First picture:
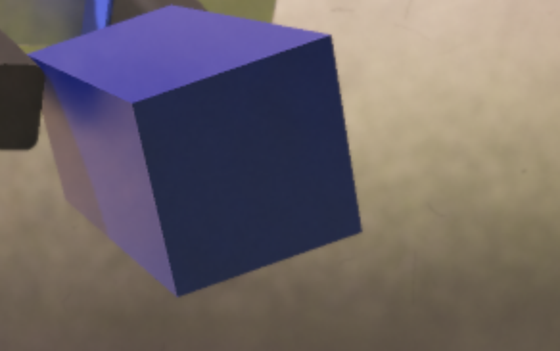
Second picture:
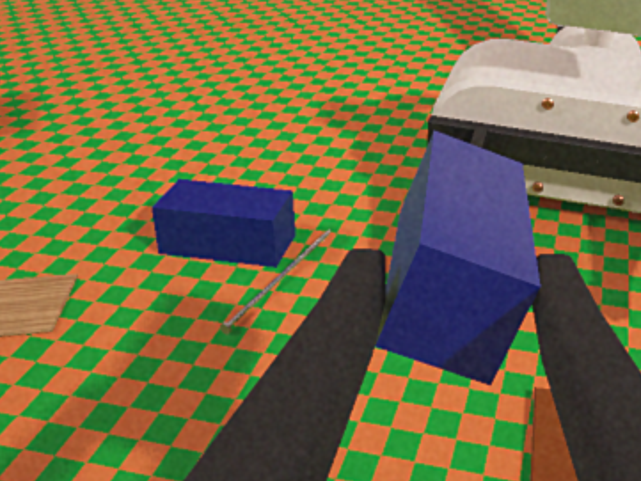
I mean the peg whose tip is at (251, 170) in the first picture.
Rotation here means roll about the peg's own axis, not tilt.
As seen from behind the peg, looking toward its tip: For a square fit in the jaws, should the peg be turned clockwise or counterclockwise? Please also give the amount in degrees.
counterclockwise, 20 deg

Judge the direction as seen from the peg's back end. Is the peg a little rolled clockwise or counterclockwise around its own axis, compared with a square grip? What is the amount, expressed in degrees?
clockwise, 20 deg

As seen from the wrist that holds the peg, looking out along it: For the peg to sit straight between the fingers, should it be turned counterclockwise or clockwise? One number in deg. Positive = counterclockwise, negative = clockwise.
+20

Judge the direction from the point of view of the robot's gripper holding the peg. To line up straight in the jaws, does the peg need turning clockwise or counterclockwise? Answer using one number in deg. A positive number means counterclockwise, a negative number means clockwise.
+20
